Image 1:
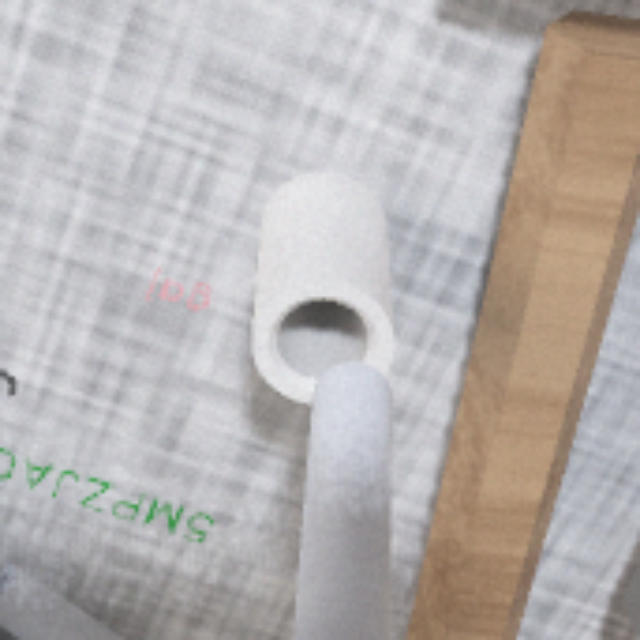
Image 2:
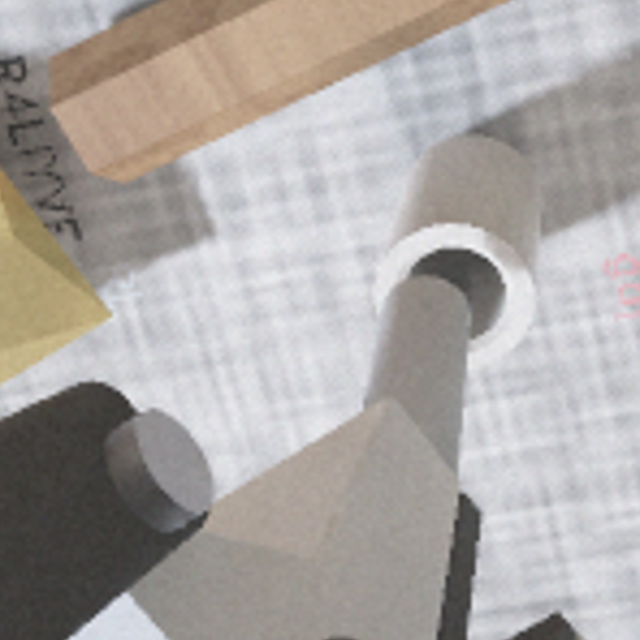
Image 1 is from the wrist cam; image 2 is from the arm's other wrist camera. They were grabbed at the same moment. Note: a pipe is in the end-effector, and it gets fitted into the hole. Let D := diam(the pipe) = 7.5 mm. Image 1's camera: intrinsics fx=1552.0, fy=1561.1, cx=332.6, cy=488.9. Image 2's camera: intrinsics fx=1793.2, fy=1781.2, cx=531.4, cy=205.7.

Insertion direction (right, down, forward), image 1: [0.00, -0.59, 0.81]
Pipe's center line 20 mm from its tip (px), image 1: (346, 529)
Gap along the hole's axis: 9.2 mm
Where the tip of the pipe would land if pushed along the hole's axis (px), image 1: (351, 344)
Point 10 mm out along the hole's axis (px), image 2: (445, 346)
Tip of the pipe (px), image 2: (425, 316)
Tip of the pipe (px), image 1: (352, 395)
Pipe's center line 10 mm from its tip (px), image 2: (418, 372)
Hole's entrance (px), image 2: (454, 298)
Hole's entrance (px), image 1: (323, 345)

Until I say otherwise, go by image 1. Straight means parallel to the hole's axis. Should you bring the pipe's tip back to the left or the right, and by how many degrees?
The left, 2.0°

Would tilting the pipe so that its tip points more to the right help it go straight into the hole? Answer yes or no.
no
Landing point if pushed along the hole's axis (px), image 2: (435, 274)

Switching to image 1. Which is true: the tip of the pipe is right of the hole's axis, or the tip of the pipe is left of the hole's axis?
Right
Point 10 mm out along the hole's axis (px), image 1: (322, 400)
